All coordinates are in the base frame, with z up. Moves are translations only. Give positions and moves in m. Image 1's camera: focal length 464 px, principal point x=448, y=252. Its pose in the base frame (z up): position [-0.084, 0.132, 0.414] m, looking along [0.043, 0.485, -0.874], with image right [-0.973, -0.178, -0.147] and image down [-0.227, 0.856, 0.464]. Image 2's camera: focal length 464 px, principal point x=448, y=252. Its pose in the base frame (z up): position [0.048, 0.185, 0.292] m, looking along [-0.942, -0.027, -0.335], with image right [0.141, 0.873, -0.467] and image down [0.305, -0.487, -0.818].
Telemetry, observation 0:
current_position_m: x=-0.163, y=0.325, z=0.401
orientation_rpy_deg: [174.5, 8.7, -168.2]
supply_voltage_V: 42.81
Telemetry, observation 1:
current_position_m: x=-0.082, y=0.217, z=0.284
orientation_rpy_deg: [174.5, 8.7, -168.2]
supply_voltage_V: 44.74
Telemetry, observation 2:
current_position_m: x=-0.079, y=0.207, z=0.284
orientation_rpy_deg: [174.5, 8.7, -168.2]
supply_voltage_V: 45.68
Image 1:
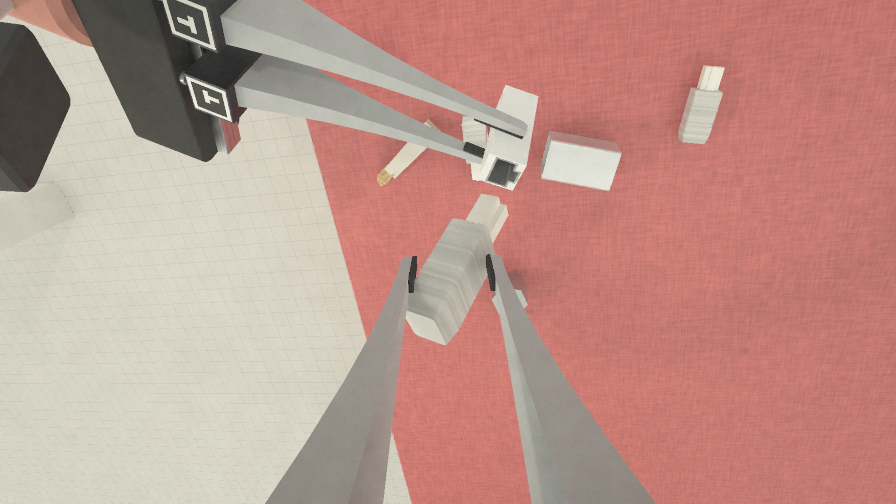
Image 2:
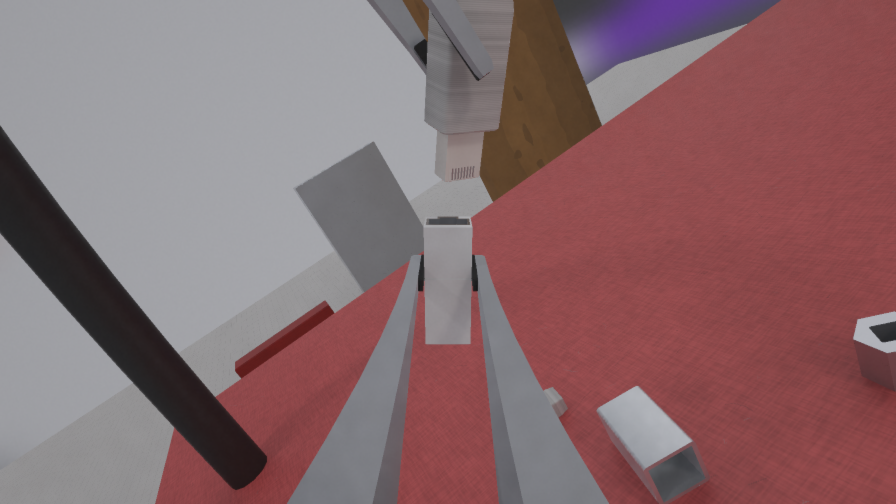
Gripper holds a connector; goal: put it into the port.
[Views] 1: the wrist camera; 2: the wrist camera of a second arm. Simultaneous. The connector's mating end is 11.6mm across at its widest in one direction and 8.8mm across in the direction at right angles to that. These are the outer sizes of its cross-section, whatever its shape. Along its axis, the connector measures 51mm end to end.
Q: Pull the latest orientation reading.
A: [174.5, 8.7, -168.2]
